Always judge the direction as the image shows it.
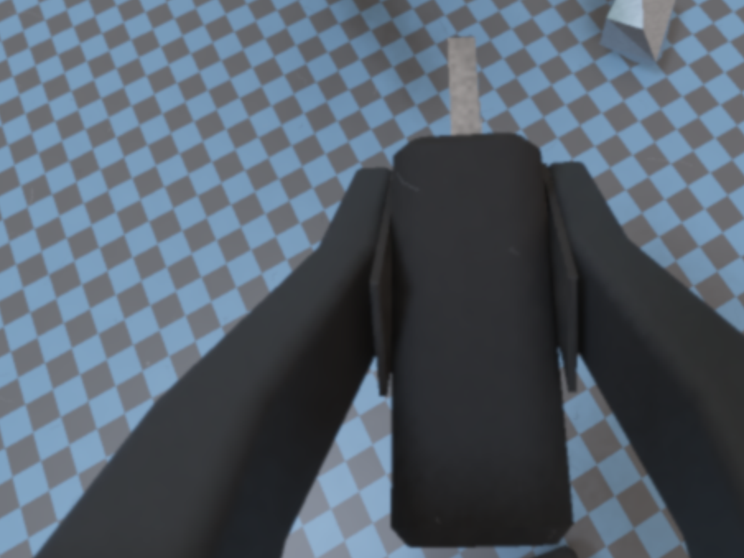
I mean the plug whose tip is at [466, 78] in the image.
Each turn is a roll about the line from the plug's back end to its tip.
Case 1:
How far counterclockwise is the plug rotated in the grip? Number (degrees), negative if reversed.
+2
